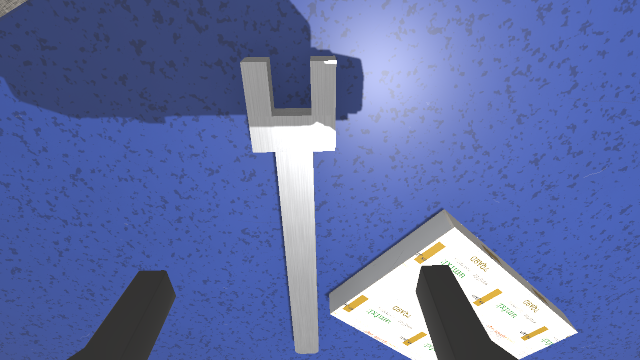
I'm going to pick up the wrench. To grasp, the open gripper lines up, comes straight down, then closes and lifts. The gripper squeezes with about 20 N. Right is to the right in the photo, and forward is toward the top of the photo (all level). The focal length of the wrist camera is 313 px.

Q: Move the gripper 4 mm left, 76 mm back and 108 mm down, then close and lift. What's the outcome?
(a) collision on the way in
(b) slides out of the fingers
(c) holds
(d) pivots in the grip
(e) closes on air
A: c

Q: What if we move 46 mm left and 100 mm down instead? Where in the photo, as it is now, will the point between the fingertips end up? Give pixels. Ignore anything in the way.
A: [230, 154]

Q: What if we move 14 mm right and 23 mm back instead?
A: [333, 321]

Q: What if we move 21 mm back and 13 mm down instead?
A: [298, 290]

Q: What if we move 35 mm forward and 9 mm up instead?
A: [287, 221]
